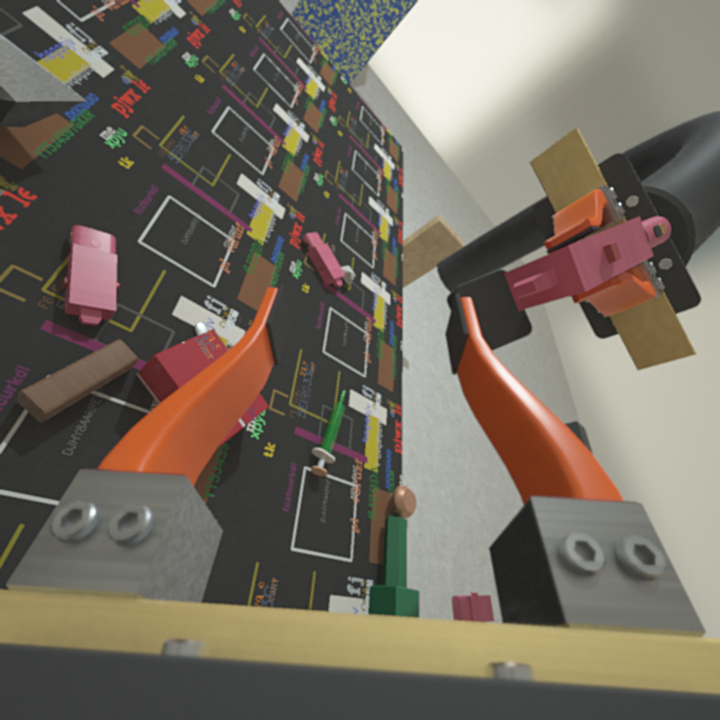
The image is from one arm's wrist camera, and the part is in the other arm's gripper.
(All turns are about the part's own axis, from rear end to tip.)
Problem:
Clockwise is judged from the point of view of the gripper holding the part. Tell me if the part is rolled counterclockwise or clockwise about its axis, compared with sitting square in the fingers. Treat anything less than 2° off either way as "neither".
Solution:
counterclockwise
